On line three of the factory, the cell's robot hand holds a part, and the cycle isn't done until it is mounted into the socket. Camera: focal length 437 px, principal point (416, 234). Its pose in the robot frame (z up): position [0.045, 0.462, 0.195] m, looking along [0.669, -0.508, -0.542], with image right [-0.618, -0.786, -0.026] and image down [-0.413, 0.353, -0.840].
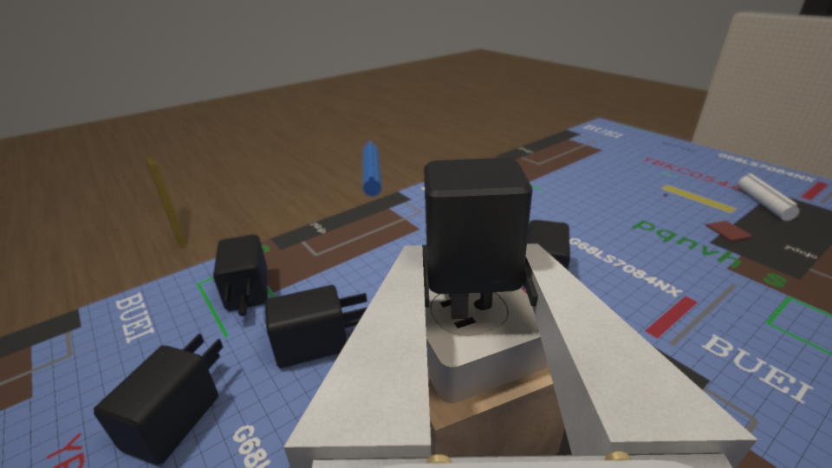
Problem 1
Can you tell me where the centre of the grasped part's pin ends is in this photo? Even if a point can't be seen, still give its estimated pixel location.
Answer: (471, 306)
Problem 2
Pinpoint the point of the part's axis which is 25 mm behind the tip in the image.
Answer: (472, 253)
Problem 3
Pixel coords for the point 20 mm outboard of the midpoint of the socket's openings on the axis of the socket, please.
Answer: (471, 268)
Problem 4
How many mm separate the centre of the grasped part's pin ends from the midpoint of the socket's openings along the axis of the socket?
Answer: 2.1 mm
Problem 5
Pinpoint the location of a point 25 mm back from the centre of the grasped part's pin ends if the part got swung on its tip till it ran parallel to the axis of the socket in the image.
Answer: (474, 255)
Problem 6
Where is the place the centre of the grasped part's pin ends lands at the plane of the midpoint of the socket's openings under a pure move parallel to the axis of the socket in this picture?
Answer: (470, 310)
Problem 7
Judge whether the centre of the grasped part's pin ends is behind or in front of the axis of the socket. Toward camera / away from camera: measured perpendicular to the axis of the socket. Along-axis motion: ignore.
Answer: in front
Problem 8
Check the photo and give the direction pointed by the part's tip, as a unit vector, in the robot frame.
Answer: [-0.04, 0.01, -1.00]
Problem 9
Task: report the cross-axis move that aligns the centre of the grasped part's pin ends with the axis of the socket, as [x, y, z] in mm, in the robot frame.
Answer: [1.4, -0.3, 0.0]
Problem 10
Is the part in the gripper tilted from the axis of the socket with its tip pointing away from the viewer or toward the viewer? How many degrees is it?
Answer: 2° toward
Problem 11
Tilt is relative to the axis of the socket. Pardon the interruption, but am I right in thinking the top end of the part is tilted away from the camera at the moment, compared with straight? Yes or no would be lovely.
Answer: Yes
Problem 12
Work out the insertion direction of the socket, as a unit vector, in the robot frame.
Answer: [0.00, 0.00, -1.00]
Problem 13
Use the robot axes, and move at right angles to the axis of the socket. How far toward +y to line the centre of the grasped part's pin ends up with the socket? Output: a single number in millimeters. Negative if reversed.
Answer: -0.3
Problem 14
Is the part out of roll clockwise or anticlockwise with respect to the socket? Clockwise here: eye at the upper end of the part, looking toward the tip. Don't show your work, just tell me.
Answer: clockwise
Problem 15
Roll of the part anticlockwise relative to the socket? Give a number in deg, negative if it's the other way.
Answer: -22
